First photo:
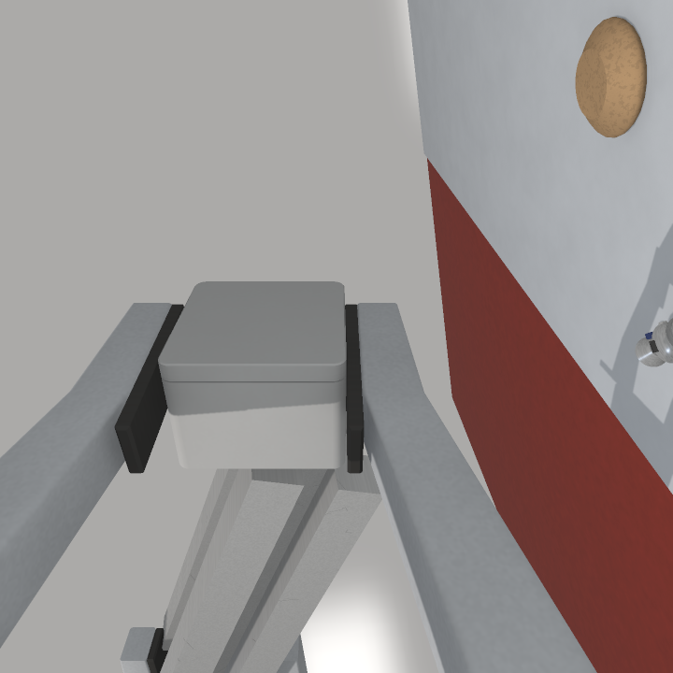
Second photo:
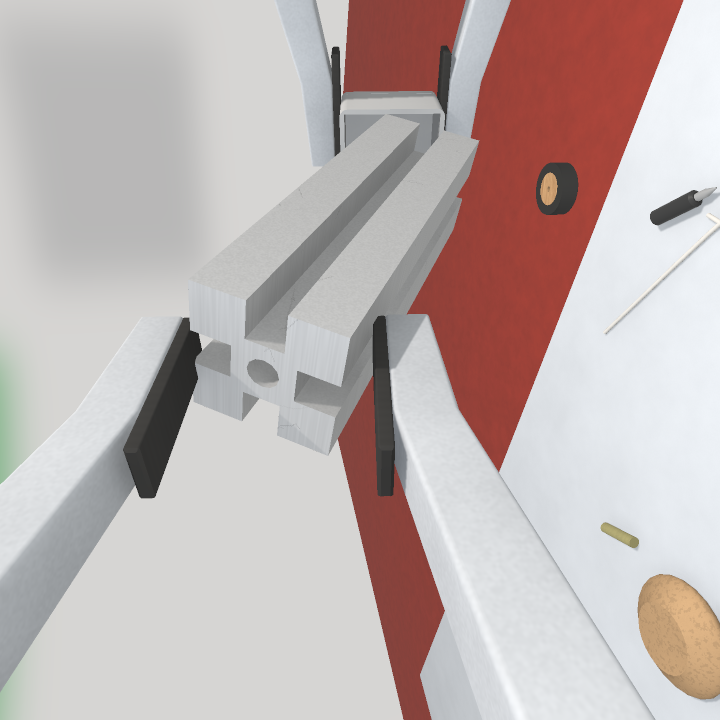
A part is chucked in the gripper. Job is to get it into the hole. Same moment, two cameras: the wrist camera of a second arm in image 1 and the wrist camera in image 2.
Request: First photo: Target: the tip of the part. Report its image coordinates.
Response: (312, 435)

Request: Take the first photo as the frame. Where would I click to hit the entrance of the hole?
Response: (269, 414)

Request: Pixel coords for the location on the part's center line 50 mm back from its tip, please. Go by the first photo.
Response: (253, 561)

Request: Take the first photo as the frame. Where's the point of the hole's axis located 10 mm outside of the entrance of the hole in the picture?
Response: (272, 447)

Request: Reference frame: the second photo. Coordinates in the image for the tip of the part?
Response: (421, 173)

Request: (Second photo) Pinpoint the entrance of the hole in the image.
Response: (391, 162)

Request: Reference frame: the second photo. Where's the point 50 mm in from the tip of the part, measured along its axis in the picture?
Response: (369, 239)

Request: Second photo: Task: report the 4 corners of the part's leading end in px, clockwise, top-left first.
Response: (386, 113), (479, 140), (453, 229), (369, 203)

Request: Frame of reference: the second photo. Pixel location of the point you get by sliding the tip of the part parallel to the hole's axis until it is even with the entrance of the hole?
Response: (419, 166)

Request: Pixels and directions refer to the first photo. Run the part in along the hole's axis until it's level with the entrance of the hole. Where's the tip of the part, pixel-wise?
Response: (311, 410)

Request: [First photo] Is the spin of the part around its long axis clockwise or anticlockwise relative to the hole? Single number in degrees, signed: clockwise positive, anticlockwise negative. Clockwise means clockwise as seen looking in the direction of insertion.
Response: 10.3

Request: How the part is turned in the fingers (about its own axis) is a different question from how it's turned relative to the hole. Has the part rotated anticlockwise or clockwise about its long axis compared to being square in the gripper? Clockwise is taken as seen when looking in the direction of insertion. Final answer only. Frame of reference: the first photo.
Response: clockwise

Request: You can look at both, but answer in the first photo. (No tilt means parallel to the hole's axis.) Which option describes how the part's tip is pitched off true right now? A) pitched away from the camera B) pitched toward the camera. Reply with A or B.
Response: B
